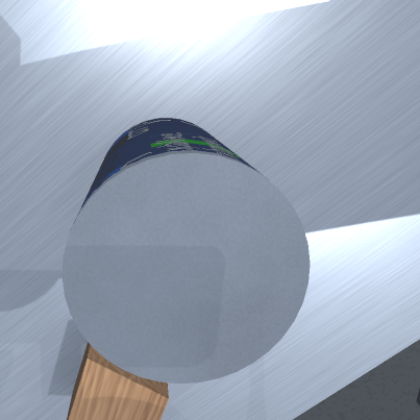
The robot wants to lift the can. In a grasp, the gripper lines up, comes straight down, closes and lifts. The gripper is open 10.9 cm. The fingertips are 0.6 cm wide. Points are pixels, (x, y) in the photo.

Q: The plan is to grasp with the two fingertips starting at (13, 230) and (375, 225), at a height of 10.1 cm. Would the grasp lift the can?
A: Yes.
